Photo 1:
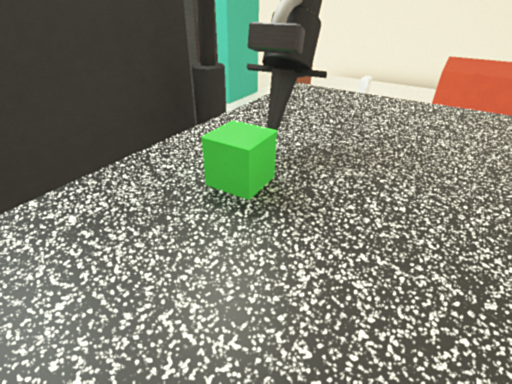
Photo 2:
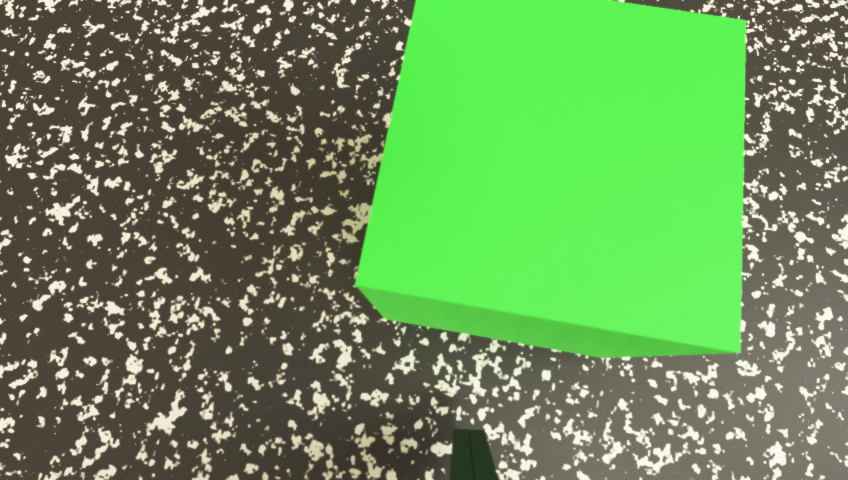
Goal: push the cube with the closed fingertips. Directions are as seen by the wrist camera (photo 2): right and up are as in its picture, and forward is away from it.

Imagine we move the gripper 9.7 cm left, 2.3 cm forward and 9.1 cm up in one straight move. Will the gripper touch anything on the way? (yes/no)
no

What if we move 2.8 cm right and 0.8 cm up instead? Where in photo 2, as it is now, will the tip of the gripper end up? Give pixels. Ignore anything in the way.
(595, 405)

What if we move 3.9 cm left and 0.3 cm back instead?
(286, 449)

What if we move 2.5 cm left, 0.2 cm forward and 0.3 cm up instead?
(356, 424)
